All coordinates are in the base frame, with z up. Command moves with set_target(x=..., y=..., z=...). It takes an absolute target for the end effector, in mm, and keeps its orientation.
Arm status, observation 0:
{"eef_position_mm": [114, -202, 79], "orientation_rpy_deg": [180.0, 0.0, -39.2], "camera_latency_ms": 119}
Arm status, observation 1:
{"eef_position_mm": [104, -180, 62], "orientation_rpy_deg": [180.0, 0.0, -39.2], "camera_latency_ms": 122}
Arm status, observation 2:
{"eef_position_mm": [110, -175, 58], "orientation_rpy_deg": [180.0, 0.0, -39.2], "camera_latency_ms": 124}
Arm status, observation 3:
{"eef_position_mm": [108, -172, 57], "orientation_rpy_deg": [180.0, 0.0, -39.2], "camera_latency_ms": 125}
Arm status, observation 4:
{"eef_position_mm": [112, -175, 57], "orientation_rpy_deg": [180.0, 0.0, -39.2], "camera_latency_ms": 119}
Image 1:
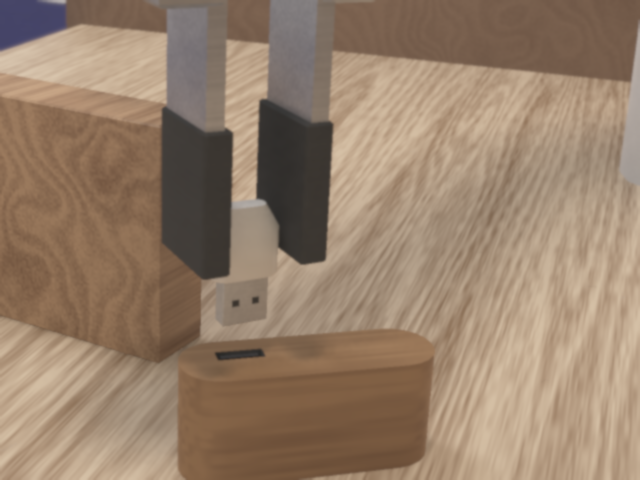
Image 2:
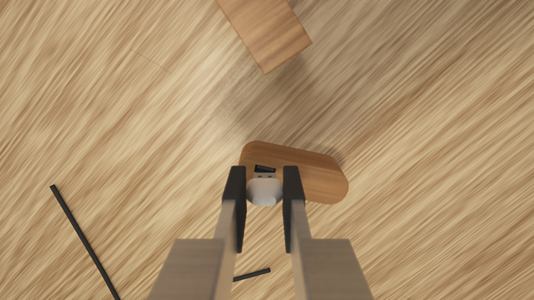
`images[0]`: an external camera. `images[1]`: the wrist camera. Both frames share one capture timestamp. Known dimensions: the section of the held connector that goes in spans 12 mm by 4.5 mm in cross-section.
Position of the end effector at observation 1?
[104, -180, 62]

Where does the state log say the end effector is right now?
[112, -175, 57]
